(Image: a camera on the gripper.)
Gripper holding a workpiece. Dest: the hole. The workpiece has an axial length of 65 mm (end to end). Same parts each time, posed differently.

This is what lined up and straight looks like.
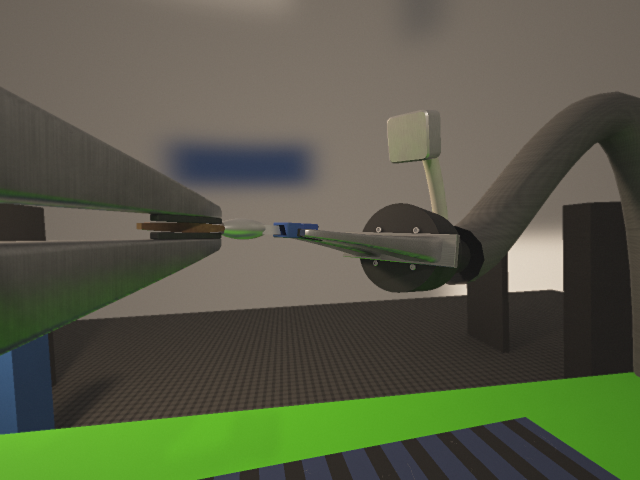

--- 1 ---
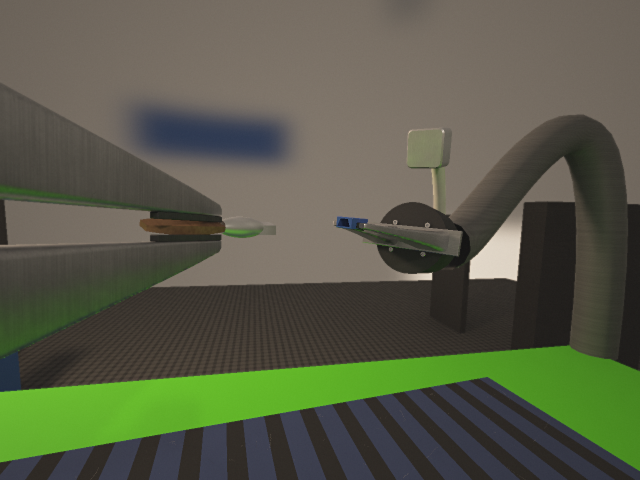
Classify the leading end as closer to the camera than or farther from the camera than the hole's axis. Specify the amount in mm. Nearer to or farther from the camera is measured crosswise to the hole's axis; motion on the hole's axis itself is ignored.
0.2 mm farther

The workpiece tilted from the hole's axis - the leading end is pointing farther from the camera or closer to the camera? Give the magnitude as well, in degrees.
1° farther

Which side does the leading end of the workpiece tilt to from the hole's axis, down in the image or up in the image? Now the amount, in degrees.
0°

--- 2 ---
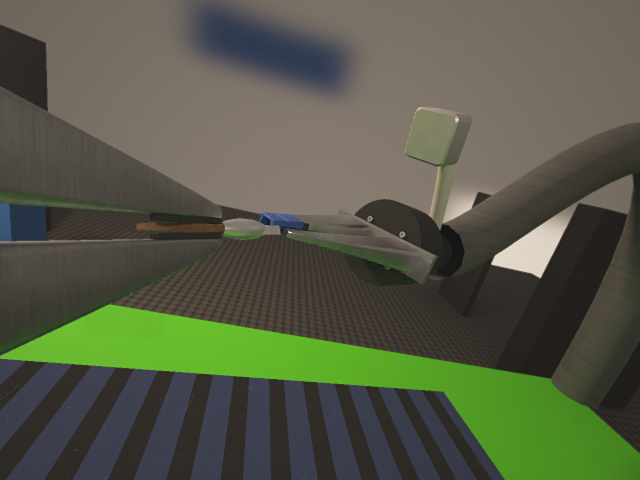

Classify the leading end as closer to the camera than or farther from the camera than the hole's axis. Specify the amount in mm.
10.1 mm closer

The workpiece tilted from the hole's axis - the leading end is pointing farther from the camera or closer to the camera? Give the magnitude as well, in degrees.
0°

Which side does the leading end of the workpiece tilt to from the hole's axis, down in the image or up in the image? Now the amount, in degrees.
0°

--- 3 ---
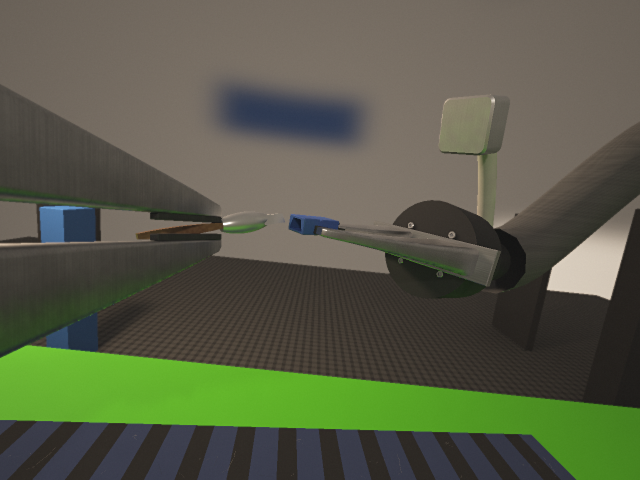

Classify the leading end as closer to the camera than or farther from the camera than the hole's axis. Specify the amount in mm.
11.4 mm farther

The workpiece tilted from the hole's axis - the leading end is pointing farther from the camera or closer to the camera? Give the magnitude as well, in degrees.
2° closer

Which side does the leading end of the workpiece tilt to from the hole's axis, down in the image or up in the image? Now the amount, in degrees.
11° up

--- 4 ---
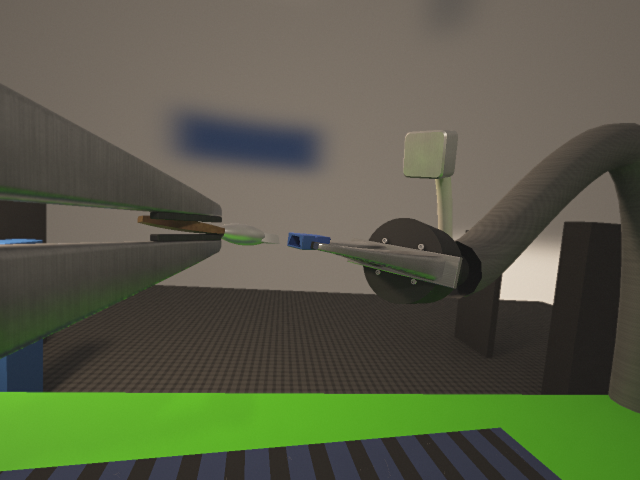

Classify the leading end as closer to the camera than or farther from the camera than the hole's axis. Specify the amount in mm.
0.4 mm farther

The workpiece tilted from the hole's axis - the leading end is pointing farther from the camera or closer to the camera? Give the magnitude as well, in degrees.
0°

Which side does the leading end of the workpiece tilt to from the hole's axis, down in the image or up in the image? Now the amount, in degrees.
4° down

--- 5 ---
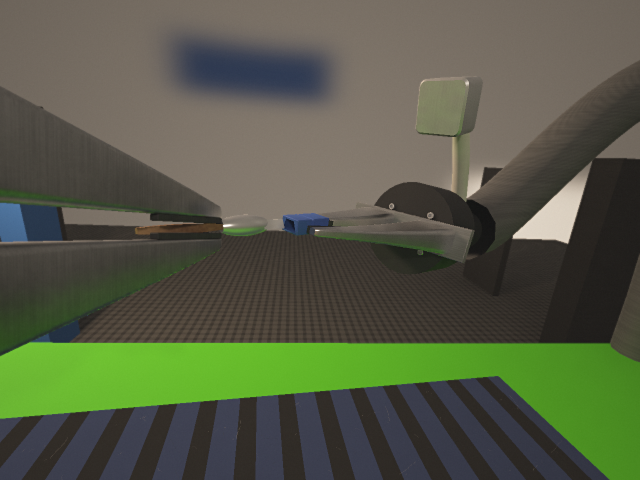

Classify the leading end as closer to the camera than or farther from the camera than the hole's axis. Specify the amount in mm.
3.3 mm farther

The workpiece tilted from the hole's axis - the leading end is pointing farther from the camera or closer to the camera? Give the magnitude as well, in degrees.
6° closer

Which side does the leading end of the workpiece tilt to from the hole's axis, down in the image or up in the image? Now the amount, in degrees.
2° down

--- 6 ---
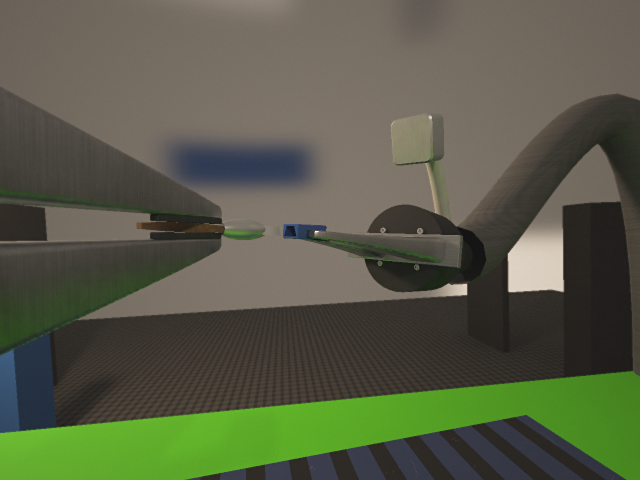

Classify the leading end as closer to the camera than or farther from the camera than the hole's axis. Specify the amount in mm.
0.1 mm closer

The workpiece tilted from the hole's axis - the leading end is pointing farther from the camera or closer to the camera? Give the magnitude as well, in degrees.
0°

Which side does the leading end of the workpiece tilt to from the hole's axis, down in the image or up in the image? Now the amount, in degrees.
1° down

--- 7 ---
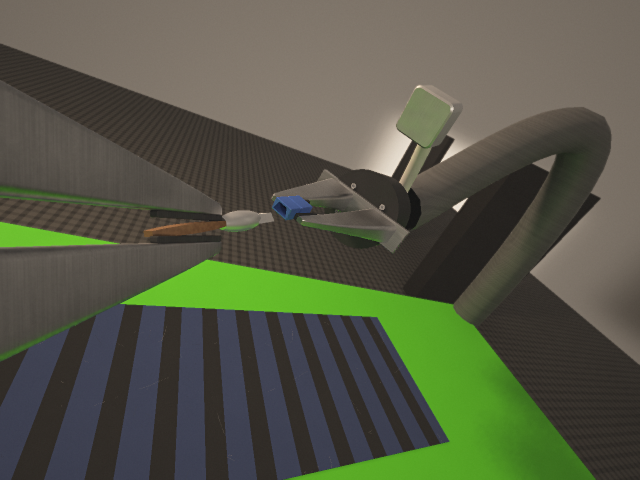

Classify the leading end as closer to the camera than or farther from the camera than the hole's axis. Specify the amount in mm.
2.6 mm closer

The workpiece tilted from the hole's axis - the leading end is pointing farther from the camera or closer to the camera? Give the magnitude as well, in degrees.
0°

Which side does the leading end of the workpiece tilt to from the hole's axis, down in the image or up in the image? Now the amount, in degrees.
0°
